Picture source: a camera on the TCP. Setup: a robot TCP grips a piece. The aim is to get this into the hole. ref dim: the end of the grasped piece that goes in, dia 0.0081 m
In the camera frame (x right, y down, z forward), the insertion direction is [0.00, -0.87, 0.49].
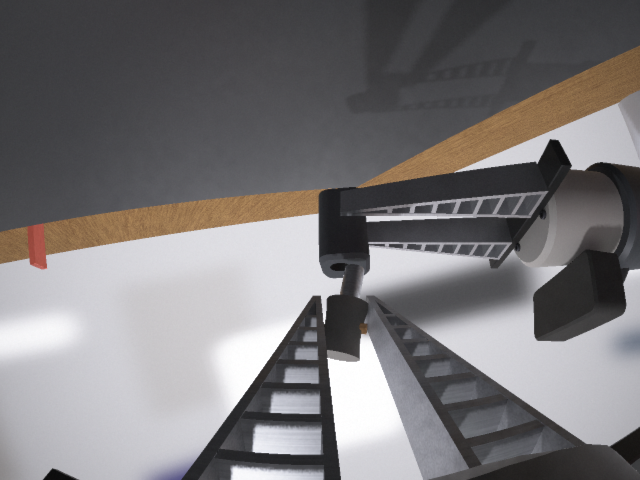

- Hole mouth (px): (340, 267)
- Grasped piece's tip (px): (355, 268)
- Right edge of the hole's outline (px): (350, 266)
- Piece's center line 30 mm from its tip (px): (340, 337)
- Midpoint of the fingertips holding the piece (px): (343, 309)
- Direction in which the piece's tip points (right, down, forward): [0.22, -0.83, 0.52]
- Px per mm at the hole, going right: 2.2
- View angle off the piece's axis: 62.6°
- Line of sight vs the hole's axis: 65.5°
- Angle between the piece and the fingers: 51.7°
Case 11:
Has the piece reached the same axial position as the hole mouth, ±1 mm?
No
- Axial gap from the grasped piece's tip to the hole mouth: 6.6 mm
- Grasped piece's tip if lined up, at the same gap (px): (340, 280)
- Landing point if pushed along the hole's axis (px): (354, 254)
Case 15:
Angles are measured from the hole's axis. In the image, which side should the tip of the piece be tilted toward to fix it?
Left
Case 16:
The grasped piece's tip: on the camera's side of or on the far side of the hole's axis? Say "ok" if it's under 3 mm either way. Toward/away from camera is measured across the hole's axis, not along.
Camera's side
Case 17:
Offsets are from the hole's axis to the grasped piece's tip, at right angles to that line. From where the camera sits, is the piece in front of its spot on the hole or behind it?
in front
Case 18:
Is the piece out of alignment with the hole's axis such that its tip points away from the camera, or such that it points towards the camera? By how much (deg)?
Away, 3.7°
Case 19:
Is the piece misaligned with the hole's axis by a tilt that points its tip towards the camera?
No
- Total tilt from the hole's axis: 13.3°
